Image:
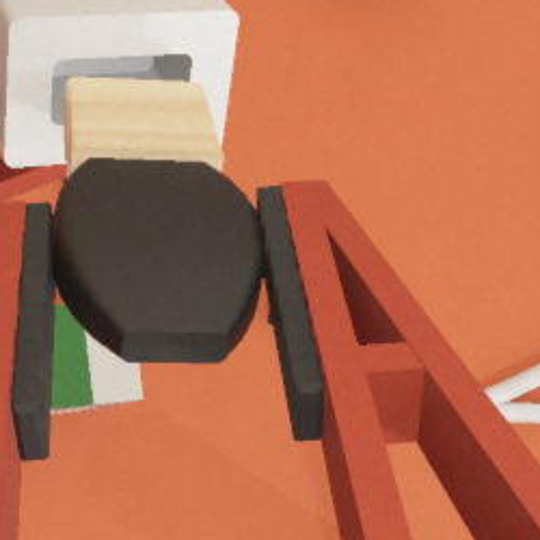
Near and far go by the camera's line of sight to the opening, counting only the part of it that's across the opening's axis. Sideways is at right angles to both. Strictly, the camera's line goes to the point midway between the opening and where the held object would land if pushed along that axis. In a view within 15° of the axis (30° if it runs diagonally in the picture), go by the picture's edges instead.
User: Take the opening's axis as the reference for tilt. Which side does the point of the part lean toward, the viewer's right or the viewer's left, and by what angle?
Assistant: The viewer's right, 10.8°

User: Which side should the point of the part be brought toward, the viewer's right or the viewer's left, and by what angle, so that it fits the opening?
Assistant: The viewer's left, 10.8°

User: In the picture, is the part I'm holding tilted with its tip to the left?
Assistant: No

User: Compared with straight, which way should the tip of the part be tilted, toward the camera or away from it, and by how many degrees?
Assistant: Toward the camera, 6.4°

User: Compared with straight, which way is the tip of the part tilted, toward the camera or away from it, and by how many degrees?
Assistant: Away from the camera, 6.4°

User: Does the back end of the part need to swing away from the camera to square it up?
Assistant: Yes

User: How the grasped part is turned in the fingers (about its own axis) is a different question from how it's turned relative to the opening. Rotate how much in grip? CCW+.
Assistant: +9.0°

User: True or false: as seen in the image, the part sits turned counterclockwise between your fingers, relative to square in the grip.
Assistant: False
